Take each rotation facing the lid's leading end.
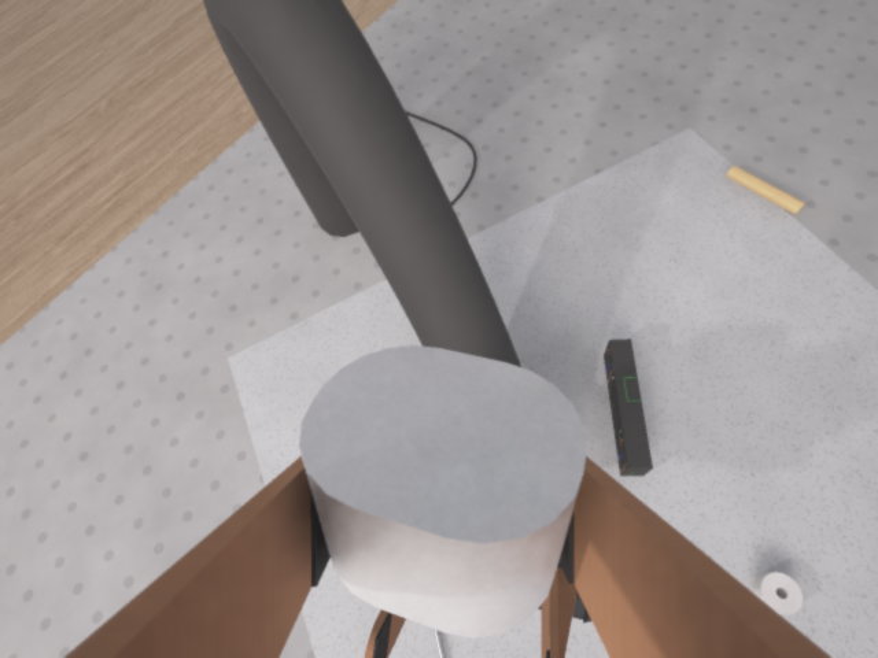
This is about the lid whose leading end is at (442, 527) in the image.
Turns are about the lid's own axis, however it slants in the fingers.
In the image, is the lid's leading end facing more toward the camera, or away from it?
Away
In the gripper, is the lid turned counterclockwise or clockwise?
Counterclockwise
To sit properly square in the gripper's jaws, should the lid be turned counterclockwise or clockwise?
Clockwise
